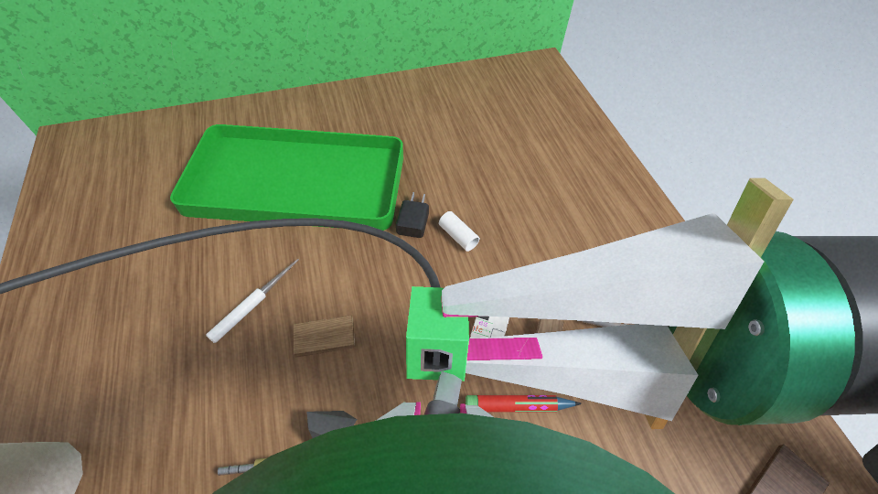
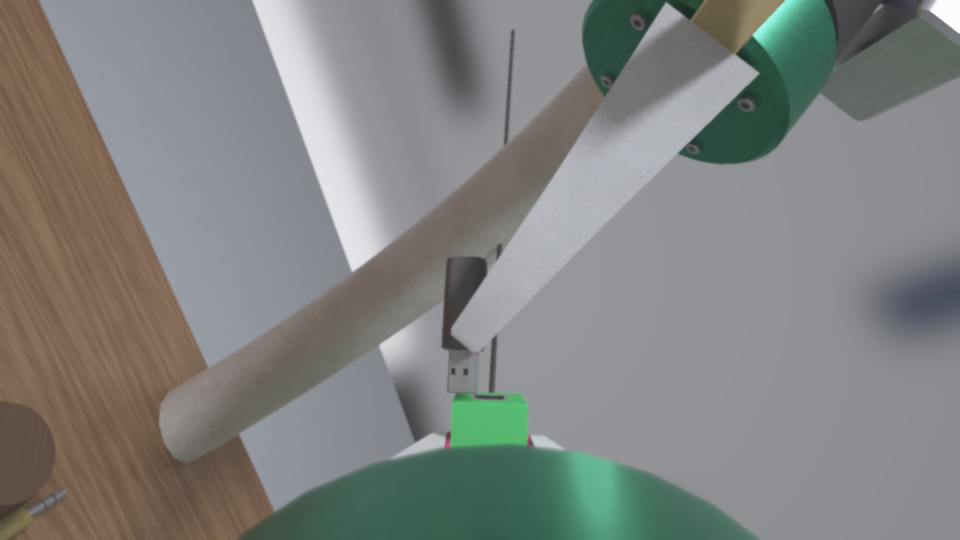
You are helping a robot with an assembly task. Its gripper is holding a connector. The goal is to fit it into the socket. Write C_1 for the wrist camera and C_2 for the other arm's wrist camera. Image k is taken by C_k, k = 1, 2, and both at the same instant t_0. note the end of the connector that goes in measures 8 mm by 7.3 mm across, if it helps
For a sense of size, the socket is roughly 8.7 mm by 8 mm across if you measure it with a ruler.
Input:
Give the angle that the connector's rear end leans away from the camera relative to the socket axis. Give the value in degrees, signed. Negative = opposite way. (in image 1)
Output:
0
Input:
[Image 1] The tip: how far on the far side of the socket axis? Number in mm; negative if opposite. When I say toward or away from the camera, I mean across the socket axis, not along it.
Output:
8.1
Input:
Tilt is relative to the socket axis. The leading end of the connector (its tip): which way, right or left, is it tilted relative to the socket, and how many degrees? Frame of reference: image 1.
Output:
Right, 9°
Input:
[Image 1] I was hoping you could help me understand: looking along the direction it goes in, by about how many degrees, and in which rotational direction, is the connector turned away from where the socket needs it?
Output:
11° clockwise
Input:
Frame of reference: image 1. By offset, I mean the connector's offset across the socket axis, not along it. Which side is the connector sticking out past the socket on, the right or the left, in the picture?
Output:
right
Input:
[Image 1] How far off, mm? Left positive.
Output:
-4.4 mm
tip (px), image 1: x=449, y=381
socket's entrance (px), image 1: x=436, y=360
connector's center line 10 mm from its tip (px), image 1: x=444, y=406
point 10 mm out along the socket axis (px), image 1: x=435, y=386
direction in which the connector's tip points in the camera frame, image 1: [0.18, -0.57, 0.80]
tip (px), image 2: x=461, y=393
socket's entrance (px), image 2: x=489, y=397
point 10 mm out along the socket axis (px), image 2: x=490, y=362
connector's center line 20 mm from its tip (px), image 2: x=464, y=322
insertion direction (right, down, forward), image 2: [-0.03, 0.99, -0.10]
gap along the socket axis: 1.6 mm
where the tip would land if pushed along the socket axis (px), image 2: x=461, y=399
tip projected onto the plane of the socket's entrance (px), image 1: x=449, y=377
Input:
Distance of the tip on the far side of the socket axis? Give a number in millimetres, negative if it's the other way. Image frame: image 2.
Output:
-4.6
